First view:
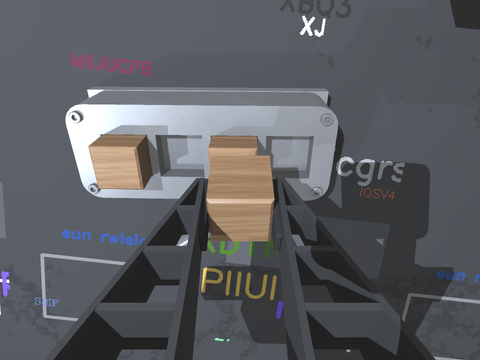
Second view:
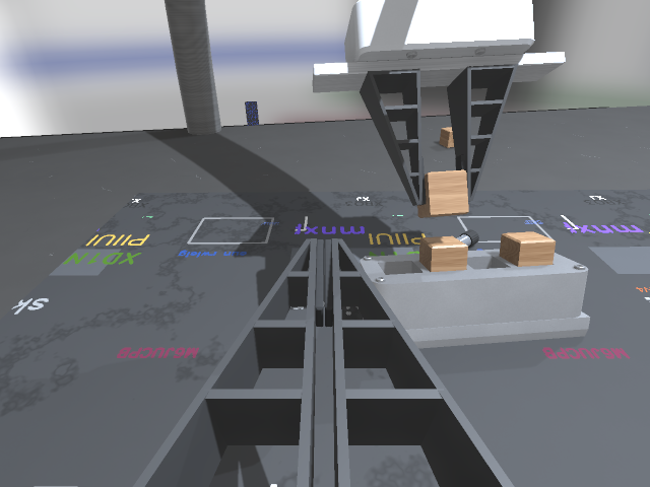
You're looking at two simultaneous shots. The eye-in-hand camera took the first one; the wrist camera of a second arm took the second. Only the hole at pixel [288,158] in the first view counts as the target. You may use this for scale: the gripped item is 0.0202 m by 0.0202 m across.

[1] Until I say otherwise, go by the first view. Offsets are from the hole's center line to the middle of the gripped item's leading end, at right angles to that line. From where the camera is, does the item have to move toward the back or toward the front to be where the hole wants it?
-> back

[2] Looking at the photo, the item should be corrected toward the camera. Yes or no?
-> No

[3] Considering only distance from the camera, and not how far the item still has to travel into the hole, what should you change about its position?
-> Move it farther from the camera

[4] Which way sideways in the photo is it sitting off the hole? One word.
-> left

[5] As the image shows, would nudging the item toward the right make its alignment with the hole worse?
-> No

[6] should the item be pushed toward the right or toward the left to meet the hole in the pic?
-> toward the right

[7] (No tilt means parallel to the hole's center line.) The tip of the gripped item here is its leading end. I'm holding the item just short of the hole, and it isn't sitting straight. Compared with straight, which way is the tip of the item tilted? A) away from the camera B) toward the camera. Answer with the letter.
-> B

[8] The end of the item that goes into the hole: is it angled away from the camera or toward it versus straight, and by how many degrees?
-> Toward the camera, 14°
